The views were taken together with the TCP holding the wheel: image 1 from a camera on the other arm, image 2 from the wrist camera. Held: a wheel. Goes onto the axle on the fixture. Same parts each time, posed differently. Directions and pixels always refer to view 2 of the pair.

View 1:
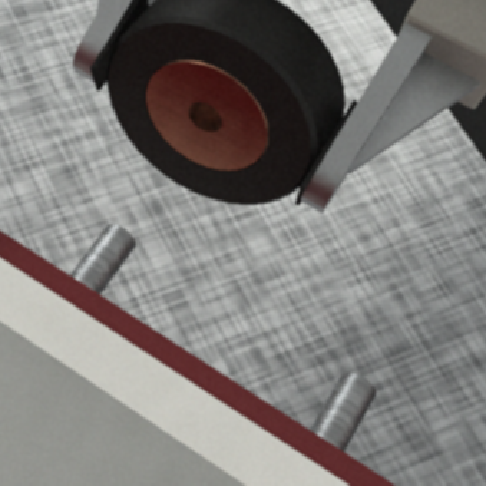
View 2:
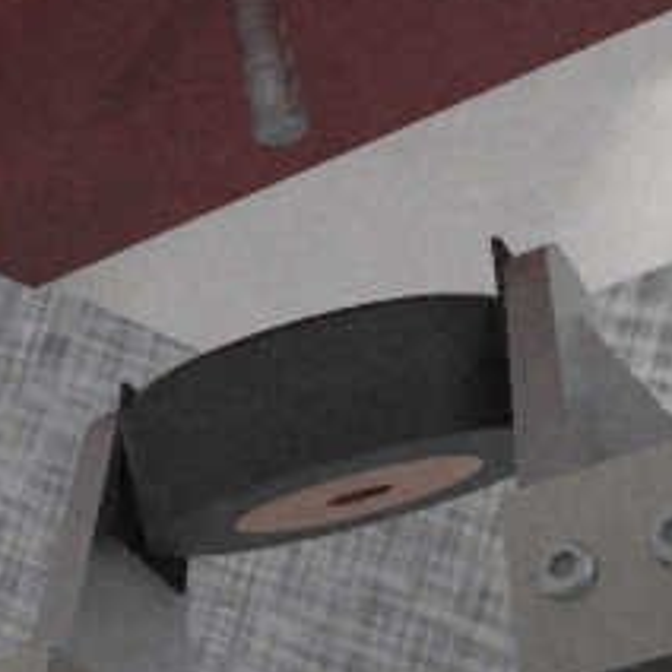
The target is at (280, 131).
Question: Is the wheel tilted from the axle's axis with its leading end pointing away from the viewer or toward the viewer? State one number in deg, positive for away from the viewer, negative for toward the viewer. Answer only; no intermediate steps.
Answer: -7

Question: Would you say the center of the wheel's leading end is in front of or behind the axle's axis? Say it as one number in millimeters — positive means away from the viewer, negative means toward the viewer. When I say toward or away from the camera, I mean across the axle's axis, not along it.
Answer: -2.1
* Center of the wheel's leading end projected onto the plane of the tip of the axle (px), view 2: (271, 122)

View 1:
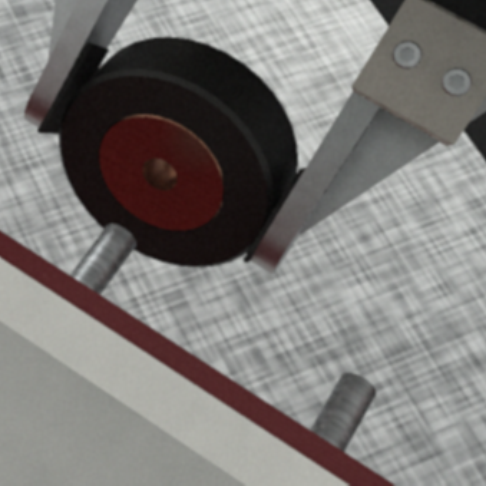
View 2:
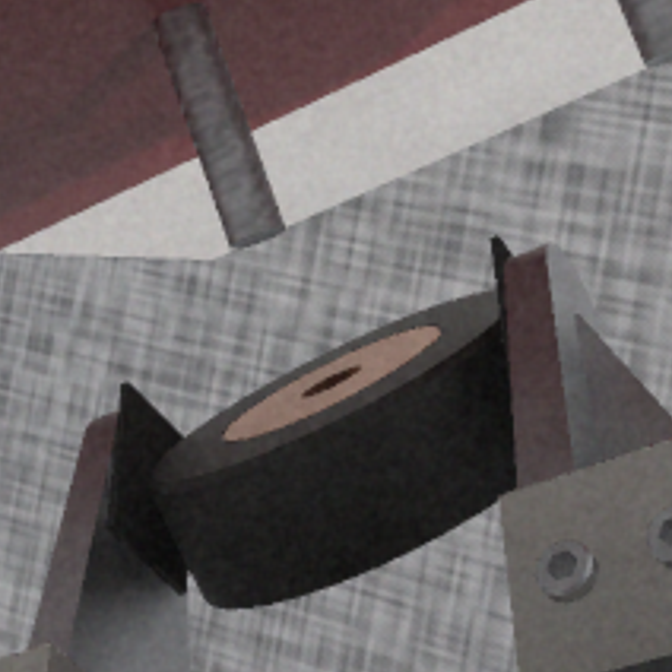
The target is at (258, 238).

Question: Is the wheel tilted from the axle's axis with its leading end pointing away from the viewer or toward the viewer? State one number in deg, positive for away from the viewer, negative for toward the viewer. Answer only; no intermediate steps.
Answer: -14

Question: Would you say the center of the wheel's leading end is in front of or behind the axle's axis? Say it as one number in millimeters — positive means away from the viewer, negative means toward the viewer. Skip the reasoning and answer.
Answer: +1.3
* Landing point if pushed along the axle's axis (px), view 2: (277, 233)

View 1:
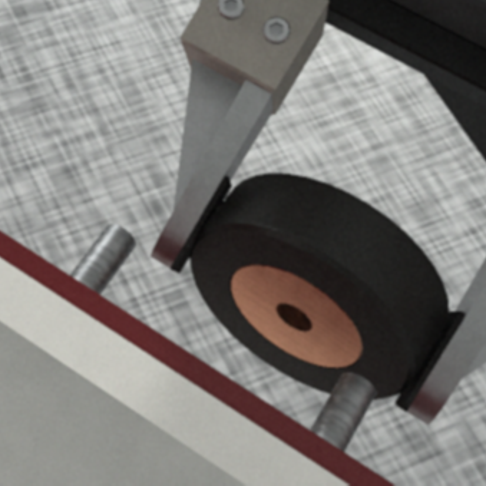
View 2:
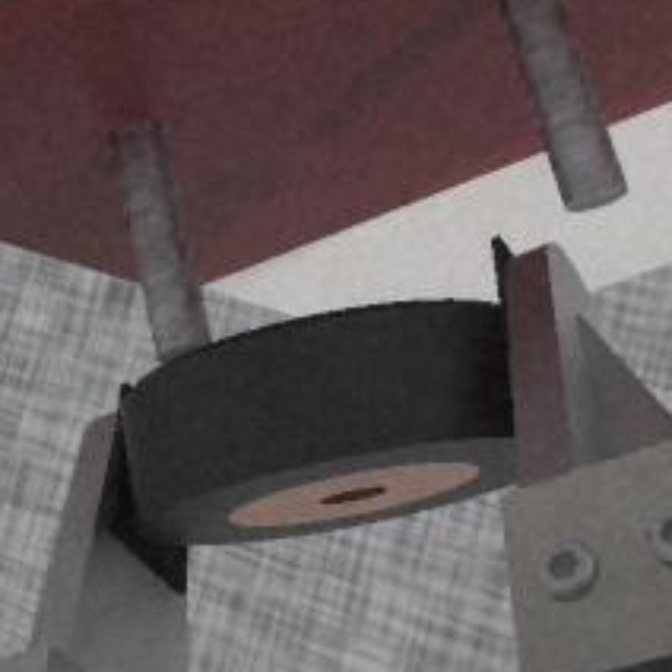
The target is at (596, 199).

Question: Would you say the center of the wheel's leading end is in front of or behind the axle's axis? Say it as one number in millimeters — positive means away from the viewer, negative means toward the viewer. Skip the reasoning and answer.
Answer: +10.8
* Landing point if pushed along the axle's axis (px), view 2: (313, 312)

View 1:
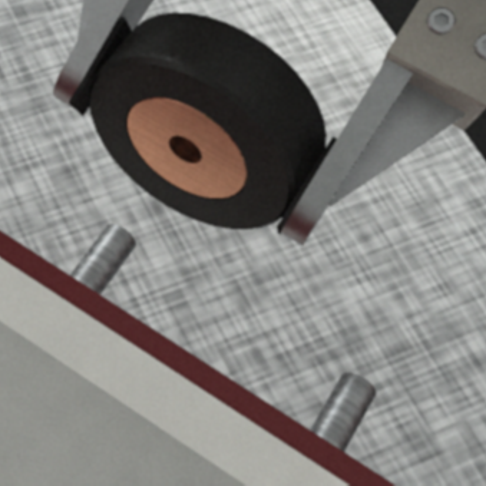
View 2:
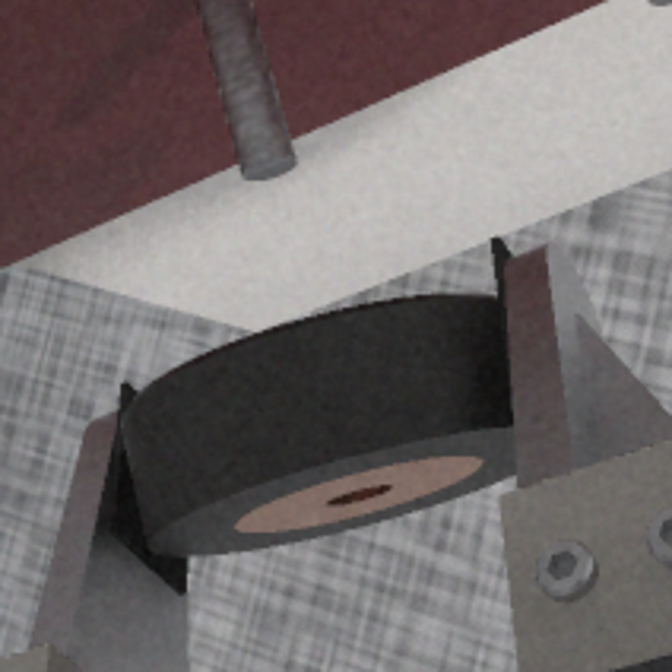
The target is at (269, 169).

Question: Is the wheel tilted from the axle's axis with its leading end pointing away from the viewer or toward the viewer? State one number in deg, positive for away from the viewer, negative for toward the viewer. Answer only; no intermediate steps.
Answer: 0

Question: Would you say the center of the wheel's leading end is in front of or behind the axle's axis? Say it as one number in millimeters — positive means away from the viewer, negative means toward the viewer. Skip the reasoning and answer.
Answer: 0.0
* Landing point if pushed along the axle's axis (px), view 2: (269, 169)
